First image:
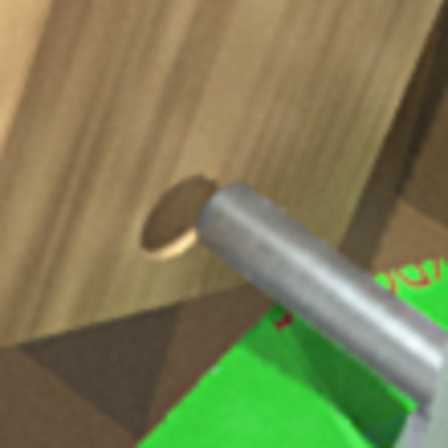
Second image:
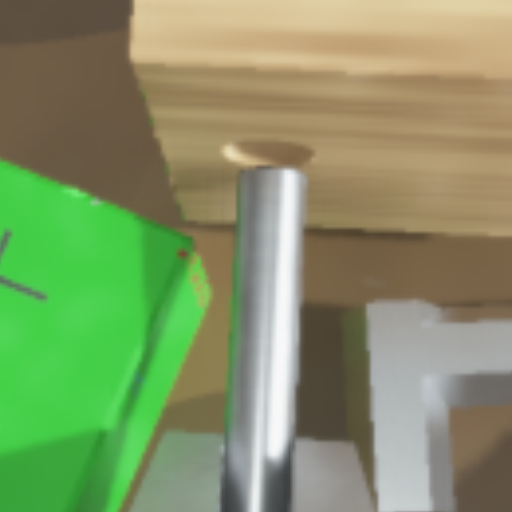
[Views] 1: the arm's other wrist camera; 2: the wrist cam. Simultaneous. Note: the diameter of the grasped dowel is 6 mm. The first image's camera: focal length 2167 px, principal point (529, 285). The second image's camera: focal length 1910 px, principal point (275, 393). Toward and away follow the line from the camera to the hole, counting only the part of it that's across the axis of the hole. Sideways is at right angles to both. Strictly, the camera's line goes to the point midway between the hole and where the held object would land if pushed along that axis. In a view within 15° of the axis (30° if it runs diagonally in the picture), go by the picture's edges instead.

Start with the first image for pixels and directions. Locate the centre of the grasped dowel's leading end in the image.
(219, 211)
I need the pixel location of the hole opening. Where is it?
(180, 217)
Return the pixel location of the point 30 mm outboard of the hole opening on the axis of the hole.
(446, 445)
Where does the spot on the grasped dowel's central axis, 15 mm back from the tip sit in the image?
(358, 314)
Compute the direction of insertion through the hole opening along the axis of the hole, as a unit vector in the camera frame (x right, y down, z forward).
[-0.72, -0.57, 0.40]
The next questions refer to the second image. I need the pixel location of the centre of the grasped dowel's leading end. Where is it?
(272, 172)
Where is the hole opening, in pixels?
(269, 154)
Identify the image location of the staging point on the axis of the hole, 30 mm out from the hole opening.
(248, 503)
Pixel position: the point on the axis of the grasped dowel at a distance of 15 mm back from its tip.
(263, 343)
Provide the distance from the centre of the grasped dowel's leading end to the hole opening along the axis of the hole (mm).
0.4
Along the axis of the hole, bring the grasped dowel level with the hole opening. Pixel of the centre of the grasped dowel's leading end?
(272, 167)
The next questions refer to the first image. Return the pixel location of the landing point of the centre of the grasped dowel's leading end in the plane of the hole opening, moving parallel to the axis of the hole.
(216, 208)
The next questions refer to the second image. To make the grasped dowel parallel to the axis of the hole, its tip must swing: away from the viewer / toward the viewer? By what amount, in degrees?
5 deg away
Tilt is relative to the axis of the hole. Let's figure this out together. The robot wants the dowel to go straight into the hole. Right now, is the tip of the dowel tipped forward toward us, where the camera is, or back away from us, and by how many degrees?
Forward toward us, 5 degrees.
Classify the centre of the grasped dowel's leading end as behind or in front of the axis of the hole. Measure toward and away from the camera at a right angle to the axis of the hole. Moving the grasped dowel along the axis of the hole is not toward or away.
behind
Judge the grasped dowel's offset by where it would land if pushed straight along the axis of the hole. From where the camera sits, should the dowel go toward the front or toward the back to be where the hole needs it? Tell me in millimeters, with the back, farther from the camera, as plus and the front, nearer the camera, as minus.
-4.0 mm
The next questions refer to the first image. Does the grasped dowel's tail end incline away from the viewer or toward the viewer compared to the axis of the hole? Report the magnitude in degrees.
4 deg away
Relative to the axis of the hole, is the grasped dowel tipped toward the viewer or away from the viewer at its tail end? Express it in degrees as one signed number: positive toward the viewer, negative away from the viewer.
-4
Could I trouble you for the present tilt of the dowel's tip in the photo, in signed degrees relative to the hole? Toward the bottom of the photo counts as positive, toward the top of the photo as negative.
+3°
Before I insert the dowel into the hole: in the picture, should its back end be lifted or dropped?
Dropped
